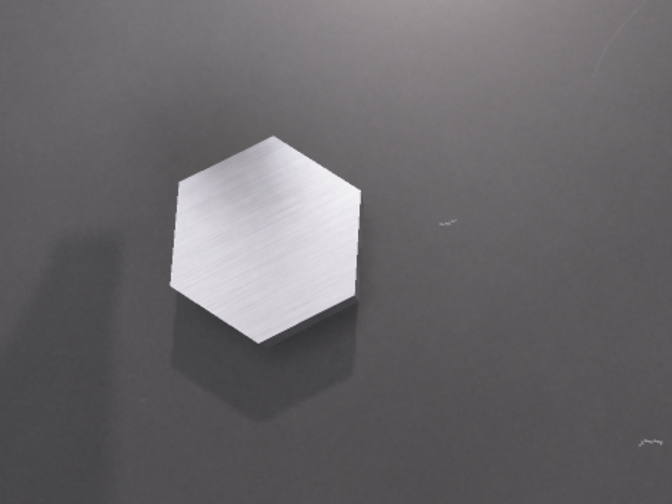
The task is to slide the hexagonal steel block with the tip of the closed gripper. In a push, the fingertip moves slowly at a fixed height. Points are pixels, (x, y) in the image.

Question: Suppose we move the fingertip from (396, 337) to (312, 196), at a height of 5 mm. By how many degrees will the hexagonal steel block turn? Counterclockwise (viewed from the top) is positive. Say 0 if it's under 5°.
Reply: 41
